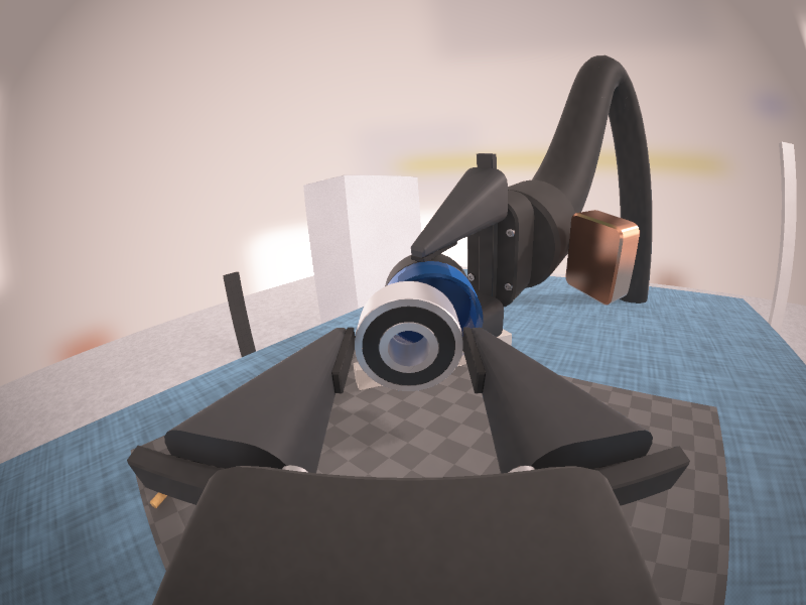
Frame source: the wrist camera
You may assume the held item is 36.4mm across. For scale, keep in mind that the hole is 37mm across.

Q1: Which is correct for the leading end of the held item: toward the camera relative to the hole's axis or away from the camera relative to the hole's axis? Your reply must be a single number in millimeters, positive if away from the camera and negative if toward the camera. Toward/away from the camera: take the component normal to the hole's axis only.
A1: -3.6
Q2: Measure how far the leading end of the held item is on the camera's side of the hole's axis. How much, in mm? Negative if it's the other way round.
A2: 3.6
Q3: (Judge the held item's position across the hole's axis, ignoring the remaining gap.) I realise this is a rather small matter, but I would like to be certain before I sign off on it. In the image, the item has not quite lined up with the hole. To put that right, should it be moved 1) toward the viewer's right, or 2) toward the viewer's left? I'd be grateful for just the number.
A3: 1
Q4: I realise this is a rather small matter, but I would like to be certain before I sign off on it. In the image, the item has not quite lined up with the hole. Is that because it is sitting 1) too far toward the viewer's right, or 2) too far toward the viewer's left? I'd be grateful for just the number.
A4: 2
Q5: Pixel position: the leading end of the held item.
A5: (408, 327)
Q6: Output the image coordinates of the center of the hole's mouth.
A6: (431, 323)
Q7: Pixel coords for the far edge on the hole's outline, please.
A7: (433, 361)
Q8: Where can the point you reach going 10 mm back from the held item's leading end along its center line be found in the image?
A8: (408, 341)
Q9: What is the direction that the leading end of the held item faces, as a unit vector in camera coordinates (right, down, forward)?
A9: [0.01, -0.40, 0.92]
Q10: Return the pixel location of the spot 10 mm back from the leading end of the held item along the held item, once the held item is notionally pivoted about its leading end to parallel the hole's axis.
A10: (408, 341)
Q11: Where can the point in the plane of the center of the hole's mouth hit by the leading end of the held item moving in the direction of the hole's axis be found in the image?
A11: (408, 316)
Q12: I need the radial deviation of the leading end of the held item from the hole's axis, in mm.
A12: 9.6 mm
